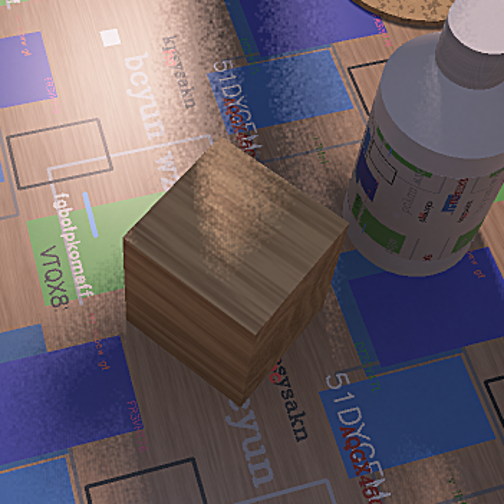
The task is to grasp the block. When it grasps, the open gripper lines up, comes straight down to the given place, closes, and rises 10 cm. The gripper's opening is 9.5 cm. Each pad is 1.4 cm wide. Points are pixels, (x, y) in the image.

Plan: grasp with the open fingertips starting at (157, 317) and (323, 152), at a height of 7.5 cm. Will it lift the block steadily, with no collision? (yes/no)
no
